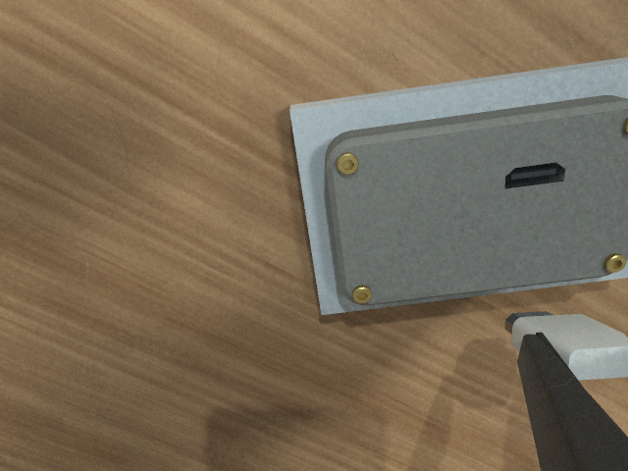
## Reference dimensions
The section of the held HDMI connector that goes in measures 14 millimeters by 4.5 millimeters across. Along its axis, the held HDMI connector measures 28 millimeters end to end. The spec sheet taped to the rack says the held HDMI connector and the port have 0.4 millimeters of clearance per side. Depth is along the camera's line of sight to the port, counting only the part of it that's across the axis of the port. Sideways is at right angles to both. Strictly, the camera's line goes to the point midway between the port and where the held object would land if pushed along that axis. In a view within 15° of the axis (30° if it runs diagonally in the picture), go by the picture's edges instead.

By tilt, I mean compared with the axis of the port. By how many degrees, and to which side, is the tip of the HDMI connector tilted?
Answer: 15.8° to the left
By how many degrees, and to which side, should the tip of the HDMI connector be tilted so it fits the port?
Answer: 15.8° to the right
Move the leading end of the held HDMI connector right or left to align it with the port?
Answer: right
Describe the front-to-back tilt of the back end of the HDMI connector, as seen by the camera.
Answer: Leaning toward the camera
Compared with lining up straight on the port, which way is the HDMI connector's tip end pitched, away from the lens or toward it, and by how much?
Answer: Away from the lens, 6.6°
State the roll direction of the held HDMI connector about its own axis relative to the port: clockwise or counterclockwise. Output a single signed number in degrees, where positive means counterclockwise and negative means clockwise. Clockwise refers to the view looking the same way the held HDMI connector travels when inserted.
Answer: -8.3
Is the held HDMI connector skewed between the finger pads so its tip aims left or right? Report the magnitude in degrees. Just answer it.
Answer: left, 6.0°
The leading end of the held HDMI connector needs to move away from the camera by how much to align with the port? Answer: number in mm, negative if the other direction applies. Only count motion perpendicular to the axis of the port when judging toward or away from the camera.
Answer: -30
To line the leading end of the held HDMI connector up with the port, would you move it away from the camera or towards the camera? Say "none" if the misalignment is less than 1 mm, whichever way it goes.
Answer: towards
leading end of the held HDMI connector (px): [528, 319]
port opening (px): [535, 175]
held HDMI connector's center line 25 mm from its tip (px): [593, 356]
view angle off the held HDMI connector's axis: 36.3°
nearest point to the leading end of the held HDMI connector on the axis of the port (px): [545, 182]
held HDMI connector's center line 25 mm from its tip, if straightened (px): [576, 384]
